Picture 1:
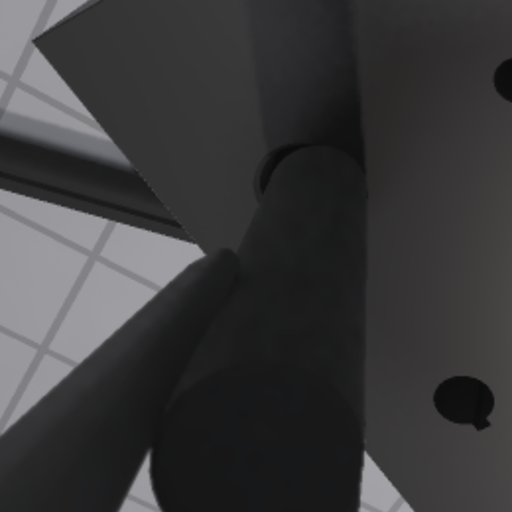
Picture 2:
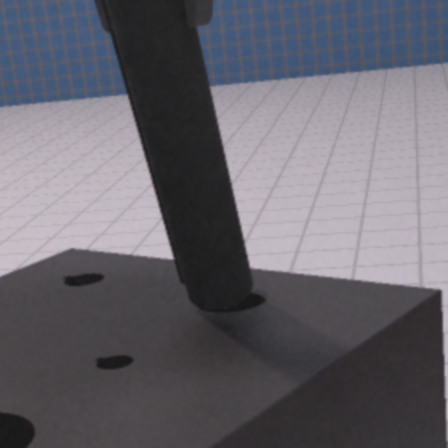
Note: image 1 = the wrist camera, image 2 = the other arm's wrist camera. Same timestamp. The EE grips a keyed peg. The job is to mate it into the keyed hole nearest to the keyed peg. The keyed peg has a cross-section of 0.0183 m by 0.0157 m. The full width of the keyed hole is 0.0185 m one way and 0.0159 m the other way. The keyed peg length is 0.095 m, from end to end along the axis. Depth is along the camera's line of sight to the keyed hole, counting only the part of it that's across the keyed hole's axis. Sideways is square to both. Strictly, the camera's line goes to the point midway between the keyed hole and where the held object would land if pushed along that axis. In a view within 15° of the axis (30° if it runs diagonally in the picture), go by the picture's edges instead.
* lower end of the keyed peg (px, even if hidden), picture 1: (318, 192)
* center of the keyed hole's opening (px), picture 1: (306, 190)
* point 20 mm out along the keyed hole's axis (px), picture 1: (270, 255)
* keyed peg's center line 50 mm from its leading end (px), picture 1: (297, 285)
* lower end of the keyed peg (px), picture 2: (220, 290)
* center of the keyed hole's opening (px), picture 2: (232, 300)
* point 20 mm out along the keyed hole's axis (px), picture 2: (222, 218)
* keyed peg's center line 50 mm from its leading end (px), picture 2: (173, 100)
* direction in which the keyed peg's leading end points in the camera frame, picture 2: [0.21, 0.74, 0.64]
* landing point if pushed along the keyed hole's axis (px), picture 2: (222, 304)
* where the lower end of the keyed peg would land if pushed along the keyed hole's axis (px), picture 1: (324, 181)

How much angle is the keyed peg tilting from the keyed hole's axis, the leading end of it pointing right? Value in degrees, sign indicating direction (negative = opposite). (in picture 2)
+6

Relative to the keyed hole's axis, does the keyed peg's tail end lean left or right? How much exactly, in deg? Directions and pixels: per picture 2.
left, 6°

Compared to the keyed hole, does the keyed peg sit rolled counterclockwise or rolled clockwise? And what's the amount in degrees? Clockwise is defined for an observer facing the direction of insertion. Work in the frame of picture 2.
0°

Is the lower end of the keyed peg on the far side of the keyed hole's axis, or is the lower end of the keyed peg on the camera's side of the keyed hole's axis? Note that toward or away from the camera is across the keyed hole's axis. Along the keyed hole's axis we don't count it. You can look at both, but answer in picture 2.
camera's side

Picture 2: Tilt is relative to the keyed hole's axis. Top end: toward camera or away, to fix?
away

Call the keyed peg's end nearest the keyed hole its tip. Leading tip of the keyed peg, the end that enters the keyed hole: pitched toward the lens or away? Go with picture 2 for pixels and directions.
Away

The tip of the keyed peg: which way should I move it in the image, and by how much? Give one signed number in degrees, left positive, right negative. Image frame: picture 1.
-3°
